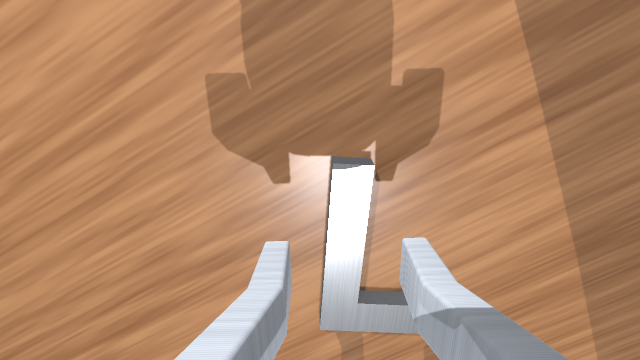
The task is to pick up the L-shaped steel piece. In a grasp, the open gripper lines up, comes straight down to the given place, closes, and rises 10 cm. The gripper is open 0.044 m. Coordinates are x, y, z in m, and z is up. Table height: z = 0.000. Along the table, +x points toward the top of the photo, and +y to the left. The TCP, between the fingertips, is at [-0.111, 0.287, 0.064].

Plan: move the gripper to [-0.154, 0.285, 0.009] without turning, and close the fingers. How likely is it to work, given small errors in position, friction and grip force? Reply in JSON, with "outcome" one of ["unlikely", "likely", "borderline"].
{"outcome": "likely"}
